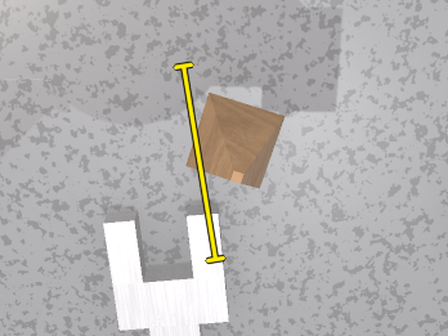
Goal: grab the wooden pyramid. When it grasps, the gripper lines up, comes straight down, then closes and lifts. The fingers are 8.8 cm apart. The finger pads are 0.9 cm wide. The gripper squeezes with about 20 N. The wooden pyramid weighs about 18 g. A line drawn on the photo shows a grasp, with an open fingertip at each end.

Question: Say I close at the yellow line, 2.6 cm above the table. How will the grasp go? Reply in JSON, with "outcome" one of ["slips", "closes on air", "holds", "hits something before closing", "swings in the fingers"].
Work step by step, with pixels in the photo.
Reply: Open fingertips: (183, 66) and (215, 259)
Way in: clear.
The fingers overlap it by 0.8 cm from their tips.
They meet a corner or a slope.
That's too steep for friction to hold.
Answer: {"outcome": "slips"}
